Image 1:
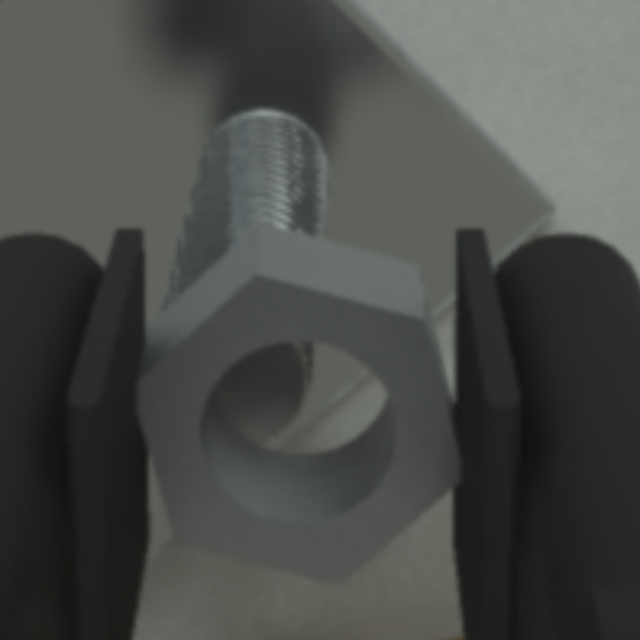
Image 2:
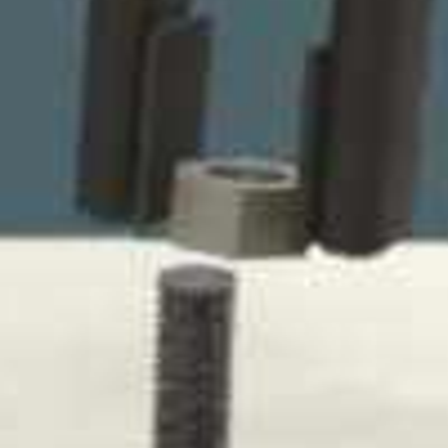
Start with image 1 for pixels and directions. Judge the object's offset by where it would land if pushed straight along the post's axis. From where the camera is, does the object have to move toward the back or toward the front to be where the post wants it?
back
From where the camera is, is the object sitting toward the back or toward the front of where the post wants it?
front
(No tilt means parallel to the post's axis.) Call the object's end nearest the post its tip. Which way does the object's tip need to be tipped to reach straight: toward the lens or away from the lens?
Toward the lens, by 2.6°.
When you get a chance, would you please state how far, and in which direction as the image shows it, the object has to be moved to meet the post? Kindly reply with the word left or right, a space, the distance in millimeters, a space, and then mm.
left 4.9 mm
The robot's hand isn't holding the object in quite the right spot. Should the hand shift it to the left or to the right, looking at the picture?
It should shift it to the left.
